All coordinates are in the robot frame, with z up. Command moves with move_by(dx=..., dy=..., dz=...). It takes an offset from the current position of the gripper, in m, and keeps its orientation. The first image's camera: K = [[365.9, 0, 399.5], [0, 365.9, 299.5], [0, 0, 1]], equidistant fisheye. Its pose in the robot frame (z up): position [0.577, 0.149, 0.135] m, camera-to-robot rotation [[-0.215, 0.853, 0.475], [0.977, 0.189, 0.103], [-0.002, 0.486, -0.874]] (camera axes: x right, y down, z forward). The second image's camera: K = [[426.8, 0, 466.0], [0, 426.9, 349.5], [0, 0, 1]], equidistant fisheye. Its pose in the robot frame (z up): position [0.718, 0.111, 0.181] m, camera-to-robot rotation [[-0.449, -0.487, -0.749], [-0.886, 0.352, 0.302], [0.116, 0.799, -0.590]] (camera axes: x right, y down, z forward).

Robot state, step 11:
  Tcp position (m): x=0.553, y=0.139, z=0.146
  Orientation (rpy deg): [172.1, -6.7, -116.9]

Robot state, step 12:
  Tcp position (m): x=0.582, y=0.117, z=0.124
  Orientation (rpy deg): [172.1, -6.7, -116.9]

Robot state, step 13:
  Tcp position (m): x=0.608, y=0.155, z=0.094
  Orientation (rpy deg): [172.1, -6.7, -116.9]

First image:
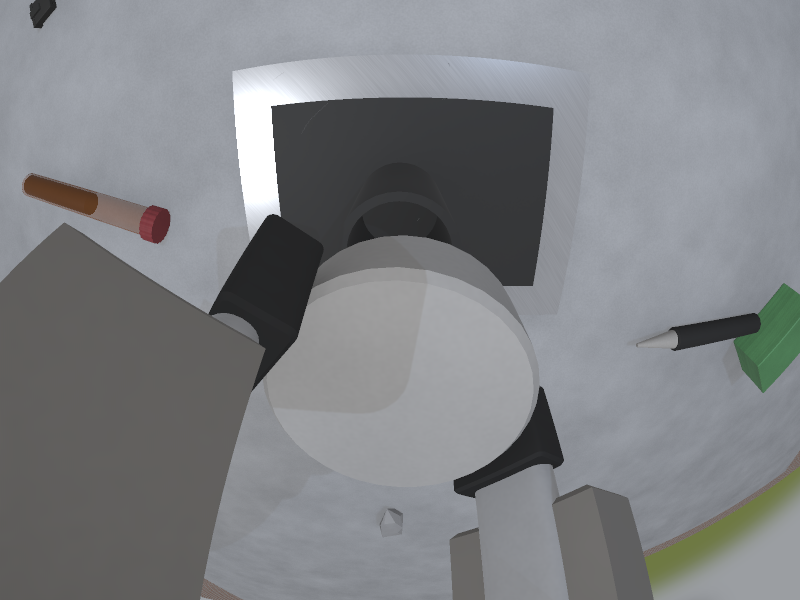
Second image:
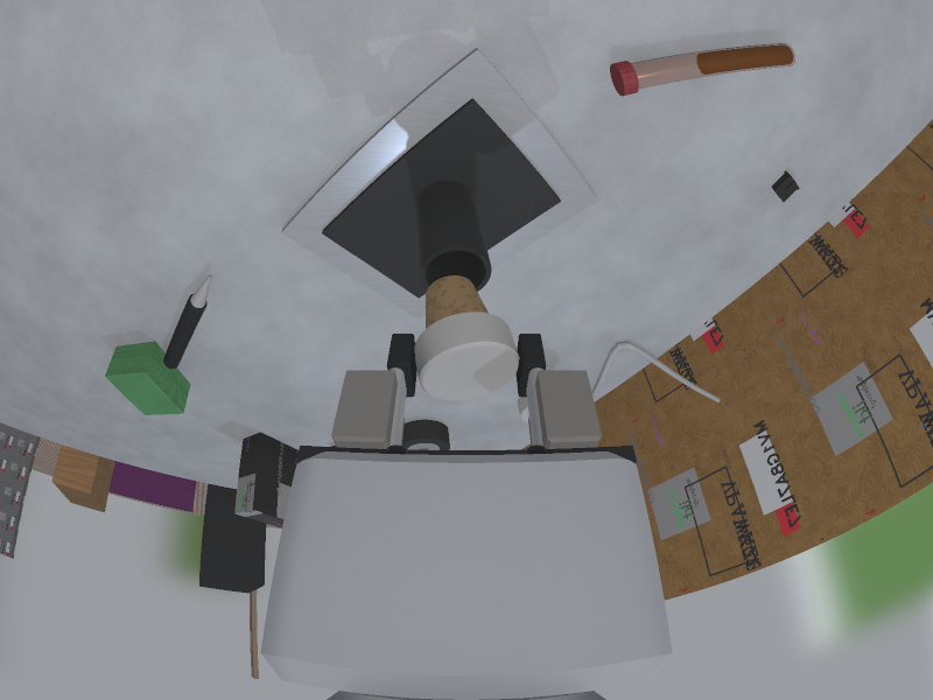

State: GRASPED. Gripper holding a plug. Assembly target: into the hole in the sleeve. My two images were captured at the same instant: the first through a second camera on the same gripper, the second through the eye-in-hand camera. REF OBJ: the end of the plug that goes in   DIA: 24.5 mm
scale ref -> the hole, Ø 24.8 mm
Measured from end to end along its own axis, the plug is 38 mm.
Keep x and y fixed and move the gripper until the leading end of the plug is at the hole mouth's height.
move_by(dx=0.000, dy=0.000, dz=-0.011)

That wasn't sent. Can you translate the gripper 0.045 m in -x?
move_by(dx=-0.045, dy=0.000, dz=0.000)

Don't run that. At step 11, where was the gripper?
x=0.553, y=0.139, z=0.146
